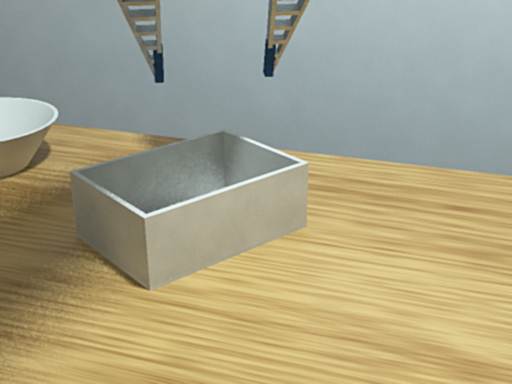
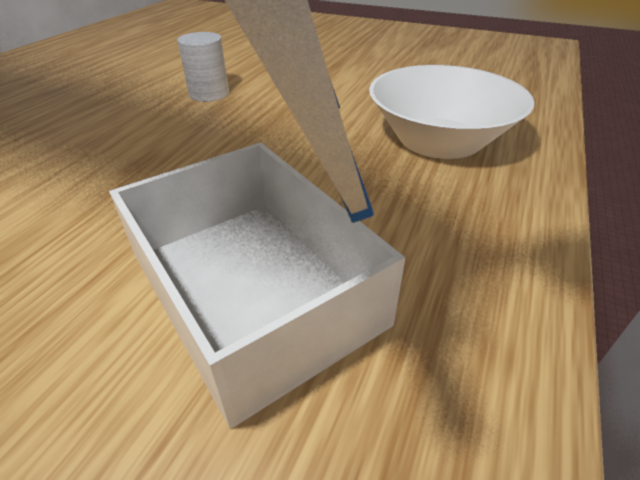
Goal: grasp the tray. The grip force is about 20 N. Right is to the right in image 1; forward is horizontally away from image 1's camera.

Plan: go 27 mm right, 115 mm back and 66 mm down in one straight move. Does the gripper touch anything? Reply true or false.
true
